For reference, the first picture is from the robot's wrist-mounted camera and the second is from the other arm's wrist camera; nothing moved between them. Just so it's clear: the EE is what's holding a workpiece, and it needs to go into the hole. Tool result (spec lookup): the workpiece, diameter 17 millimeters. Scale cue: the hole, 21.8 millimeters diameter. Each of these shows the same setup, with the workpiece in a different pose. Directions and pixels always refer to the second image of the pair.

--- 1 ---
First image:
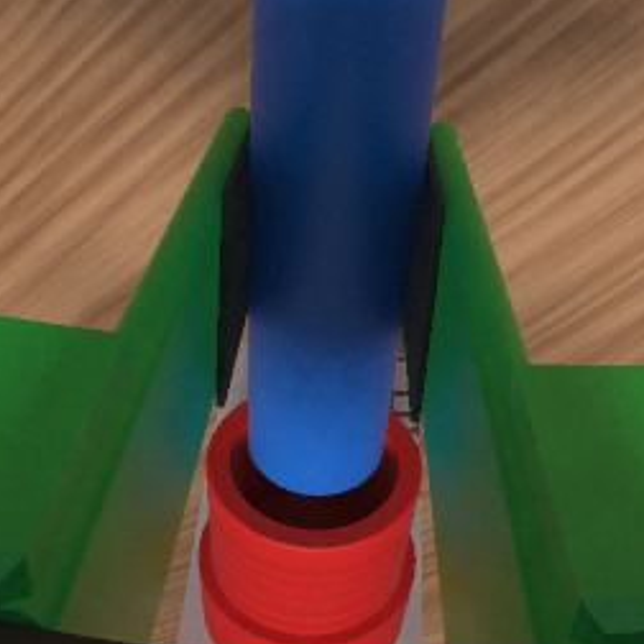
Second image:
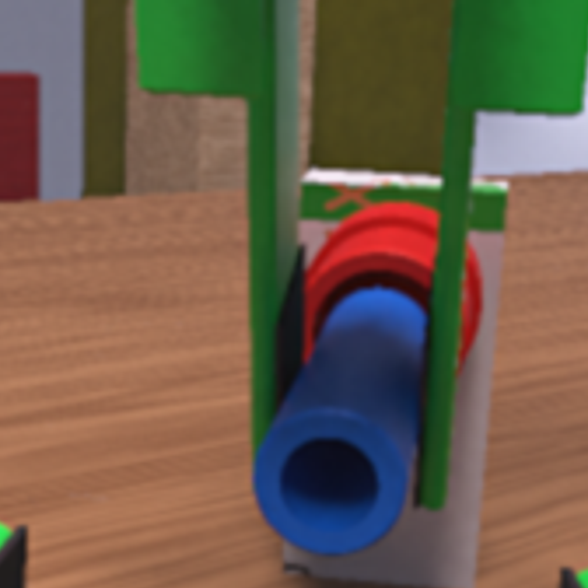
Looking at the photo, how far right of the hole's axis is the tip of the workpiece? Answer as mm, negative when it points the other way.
0

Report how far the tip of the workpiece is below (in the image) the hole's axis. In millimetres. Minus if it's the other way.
0

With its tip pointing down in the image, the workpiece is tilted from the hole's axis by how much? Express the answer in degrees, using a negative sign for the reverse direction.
0

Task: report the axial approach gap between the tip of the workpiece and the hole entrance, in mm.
4 mm

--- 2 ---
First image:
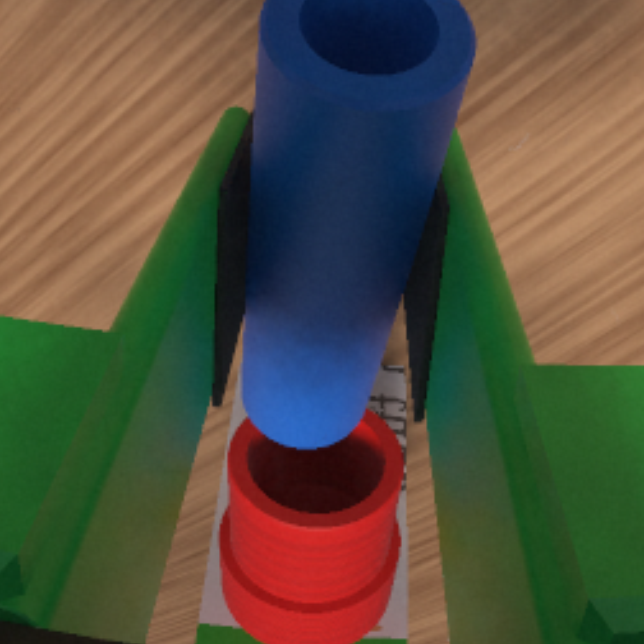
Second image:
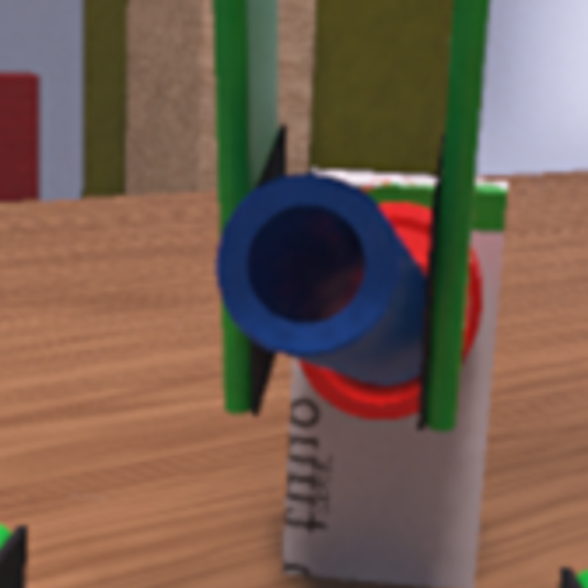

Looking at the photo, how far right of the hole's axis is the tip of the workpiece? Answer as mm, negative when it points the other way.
3

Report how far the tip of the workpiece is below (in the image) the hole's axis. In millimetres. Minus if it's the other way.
-8

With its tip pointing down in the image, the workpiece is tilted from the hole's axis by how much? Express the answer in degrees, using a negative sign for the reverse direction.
17

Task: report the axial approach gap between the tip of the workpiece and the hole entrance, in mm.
26 mm

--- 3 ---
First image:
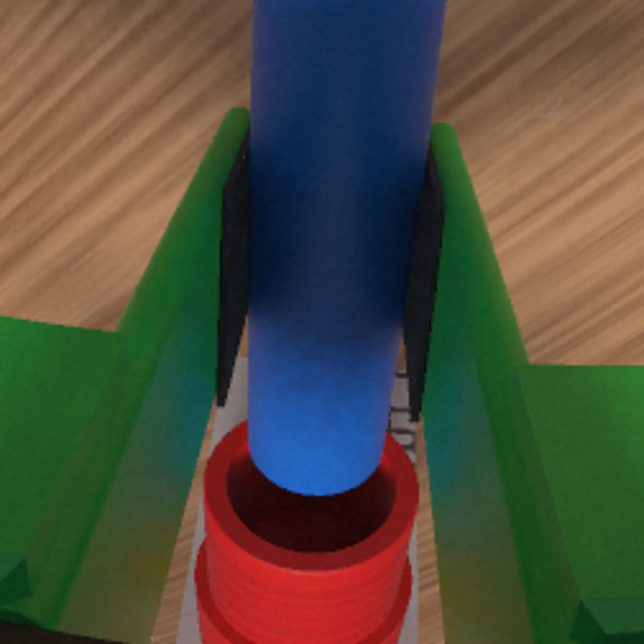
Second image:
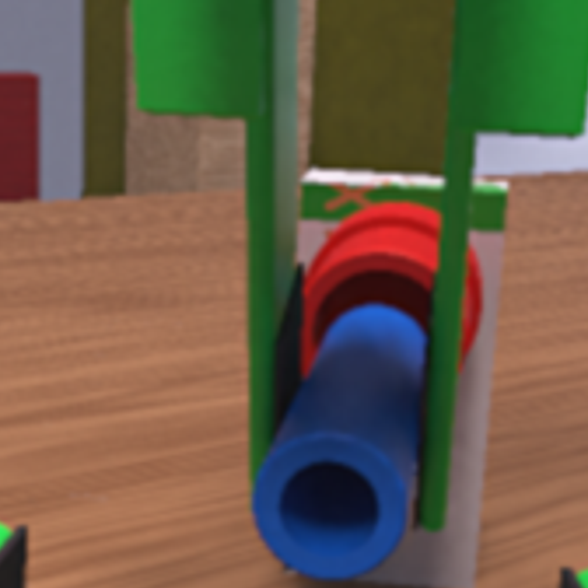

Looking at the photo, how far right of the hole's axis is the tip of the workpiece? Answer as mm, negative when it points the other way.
0

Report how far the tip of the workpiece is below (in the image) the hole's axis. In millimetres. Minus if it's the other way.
2

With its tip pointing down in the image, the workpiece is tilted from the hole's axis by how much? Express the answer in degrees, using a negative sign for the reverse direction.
0

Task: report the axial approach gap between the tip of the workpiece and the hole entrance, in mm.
6 mm
